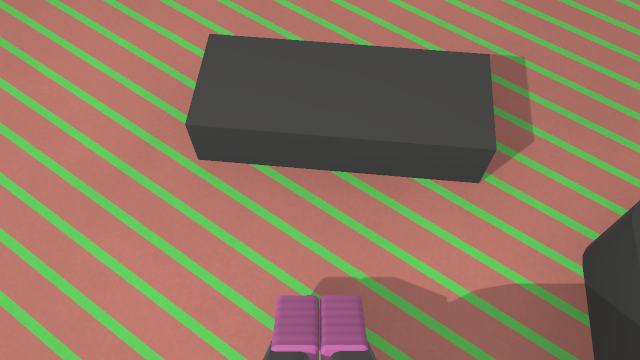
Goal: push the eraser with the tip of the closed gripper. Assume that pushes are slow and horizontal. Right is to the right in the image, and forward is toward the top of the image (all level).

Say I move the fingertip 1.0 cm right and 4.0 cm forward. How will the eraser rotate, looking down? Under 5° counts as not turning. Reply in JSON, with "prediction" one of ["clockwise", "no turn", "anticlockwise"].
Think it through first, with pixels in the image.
The push goes from (319, 316) to (364, 129).
In the image, it goes mostly up.
The center of mass is at (342, 107). Projected to the push's height, it's at (341, 113).
The push's line passes right of the center of mass.
Pushing up, right of the center of mass, turns it counterclockwise.
Answer: {"prediction": "anticlockwise"}
